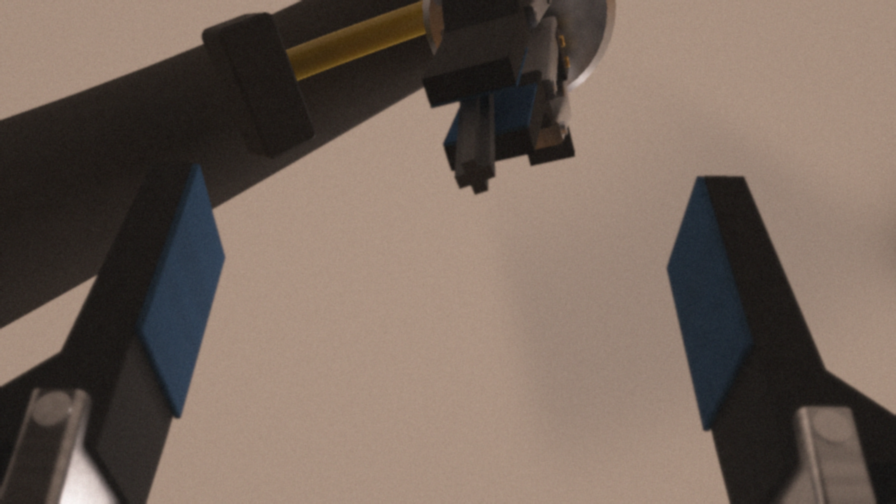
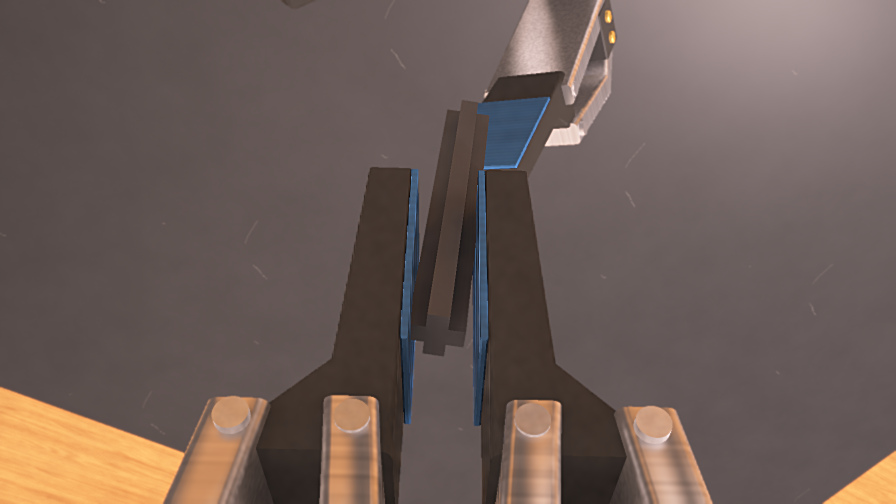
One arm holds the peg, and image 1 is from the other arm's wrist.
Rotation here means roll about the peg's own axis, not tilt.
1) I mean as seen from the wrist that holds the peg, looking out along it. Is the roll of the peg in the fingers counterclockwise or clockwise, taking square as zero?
Clockwise

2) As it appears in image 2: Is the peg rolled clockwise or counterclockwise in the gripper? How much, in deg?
5 deg clockwise

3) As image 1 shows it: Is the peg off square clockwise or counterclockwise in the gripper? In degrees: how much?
5 deg counterclockwise
